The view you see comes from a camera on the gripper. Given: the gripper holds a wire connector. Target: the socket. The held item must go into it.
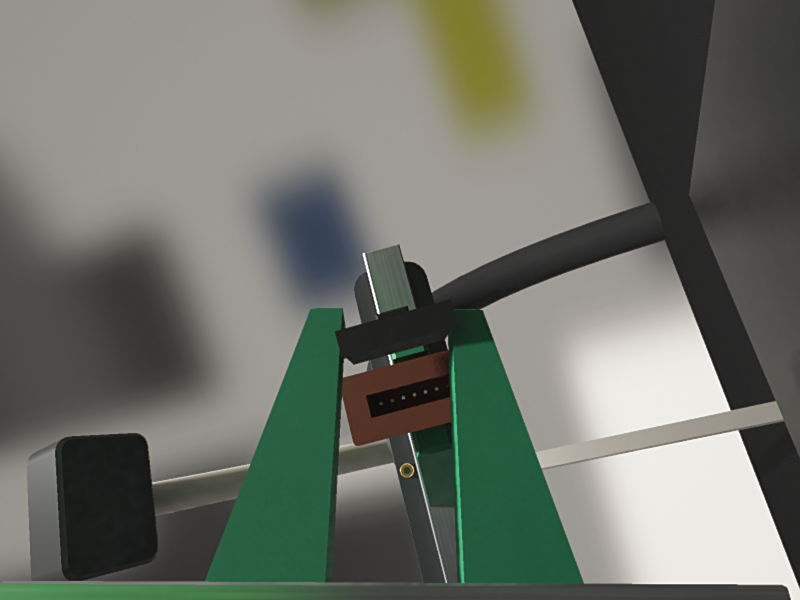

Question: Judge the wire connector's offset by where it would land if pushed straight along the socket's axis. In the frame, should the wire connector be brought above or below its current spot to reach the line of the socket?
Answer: Below

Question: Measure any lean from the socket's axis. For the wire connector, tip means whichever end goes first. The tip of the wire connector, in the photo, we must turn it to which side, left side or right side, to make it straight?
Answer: right

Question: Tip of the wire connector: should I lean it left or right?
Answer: Right.

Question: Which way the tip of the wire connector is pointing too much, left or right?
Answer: It points too much to the left.

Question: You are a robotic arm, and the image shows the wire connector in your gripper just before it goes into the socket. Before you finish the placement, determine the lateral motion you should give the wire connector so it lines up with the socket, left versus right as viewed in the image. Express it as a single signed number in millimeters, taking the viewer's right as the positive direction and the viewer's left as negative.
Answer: +4.4 mm

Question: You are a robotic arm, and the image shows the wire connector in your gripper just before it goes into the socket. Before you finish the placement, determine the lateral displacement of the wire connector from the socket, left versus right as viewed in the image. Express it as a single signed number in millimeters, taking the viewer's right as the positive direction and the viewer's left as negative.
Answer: -4.4 mm

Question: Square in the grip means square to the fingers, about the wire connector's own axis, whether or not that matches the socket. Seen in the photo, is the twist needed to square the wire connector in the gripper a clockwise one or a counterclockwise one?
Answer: It's a clockwise twist.

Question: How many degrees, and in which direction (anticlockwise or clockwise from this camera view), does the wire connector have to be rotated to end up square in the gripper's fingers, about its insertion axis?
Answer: 16°, clockwise
